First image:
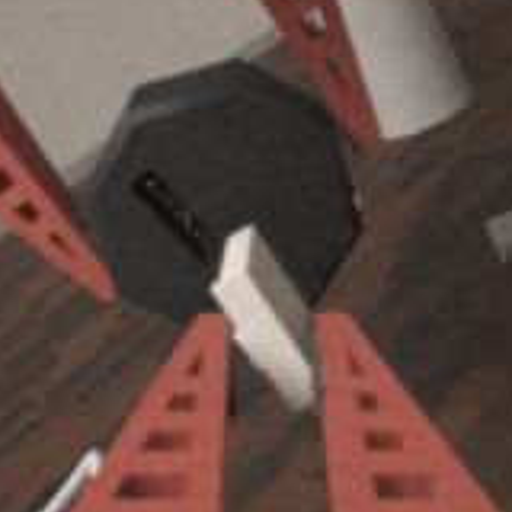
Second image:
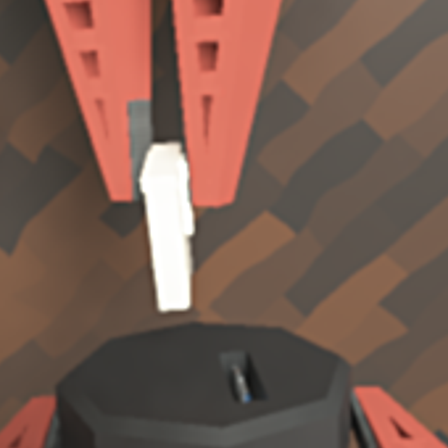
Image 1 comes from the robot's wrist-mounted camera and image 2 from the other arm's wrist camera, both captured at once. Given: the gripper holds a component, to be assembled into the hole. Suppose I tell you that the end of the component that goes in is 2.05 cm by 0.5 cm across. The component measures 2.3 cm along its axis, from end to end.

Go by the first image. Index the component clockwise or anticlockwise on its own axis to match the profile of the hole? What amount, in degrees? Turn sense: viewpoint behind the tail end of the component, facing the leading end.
6° anticlockwise
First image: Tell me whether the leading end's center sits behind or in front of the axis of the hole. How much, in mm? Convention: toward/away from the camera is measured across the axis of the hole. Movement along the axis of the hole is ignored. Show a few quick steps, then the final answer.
The first image: leading end at (272, 281), hole at (178, 218)
The second image: leading end at (176, 284), hole at (241, 374)
Let g be the gap along the axis, d the offset away from the first image's camera, and s the offset to the right in the first image
s ≈ 16.9 mm
In the first image it looks 7.7 mm out along the axis: 0.45 g + 0.88 d - 0.11 s = 7.7
In the second image it looks 16.2 mm out along the axis: 0.92 g + 0.32 d + 0.22 s = 16.2
Solving: g = 11.9 mm, d = 4.8 mm
=> 4.8 mm behind
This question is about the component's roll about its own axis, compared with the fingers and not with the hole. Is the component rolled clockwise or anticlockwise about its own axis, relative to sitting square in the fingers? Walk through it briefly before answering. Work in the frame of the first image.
Across its leading end, its midline runs from (259, 288) to (285, 273)
Square in the fingers, that would run from (257, 281) to (287, 281)
So it's rolled about 31° anticlockwise
=> Anticlockwise
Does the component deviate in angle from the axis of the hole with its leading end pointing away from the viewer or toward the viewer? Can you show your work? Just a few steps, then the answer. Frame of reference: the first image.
Leading end at (272, 281)
20 mm back along its center line: (270, 332)
If it were straight, that would be at (275, 351)
The difference has a component of 17.2 px toward the viewer
At about 5.78 px/mm, that's 17.2 / 5.78 = 3.0 mm
Its tail end leans asin(3.0 / 20) = 9° that way, so its leading end points away from the viewer
=> Away
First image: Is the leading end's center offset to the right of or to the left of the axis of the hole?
Right
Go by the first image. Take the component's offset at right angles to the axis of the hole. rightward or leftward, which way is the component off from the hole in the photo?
rightward
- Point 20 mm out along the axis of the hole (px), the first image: (168, 275)
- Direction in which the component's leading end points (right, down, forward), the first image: [0.07, -0.24, 0.97]
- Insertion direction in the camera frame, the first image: [0.03, -0.39, 0.92]
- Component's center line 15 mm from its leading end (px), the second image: (167, 206)
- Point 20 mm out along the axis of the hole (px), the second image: (238, 257)
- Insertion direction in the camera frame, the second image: [0.04, 0.97, 0.24]
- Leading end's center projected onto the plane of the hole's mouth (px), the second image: (179, 347)
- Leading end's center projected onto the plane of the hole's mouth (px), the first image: (270, 246)
